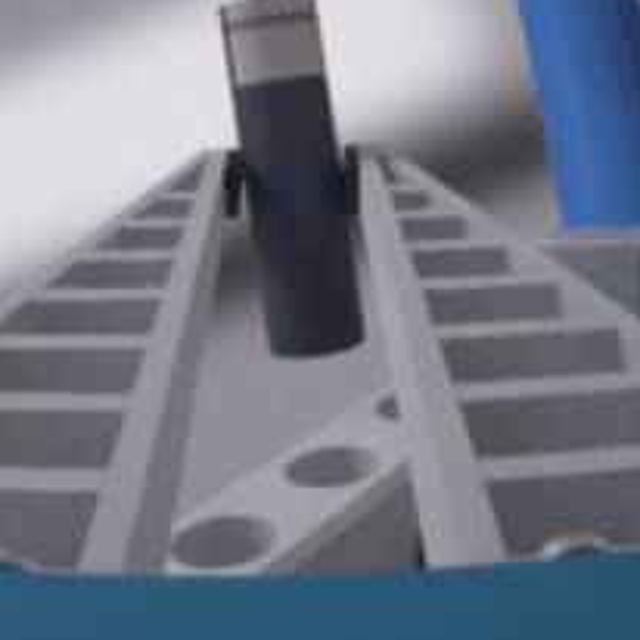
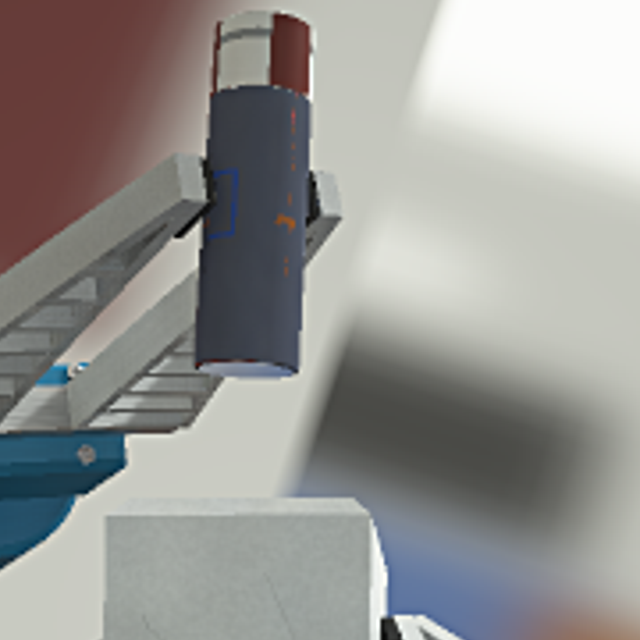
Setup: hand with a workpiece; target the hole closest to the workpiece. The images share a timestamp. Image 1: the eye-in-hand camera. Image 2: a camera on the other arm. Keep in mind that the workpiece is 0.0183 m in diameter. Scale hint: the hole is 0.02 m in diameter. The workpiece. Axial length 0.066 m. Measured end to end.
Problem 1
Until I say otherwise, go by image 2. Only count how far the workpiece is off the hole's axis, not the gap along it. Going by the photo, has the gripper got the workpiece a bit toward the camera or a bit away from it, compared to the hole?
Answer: A bit away from the camera, 8 mm.
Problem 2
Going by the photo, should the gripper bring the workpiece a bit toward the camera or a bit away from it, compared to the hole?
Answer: A bit toward the camera, 8 mm.
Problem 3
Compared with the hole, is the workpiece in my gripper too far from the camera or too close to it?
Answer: It's too far from the camera.
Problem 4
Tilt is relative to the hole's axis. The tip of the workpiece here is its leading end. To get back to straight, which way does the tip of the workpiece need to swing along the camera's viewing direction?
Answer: Toward the camera
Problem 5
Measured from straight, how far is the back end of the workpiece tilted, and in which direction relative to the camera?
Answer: 4°, toward the camera
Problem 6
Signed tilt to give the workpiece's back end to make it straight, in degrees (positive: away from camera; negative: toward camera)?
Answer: +4°
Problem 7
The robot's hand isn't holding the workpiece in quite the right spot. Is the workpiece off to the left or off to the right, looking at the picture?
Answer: It's off to the left.
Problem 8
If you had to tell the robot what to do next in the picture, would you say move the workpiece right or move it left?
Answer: I'd say move it right.
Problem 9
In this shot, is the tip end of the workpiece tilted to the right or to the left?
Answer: It's tilted to the left.
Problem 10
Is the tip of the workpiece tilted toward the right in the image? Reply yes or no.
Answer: no
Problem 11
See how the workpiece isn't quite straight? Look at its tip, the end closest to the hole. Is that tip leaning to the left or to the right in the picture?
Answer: Left
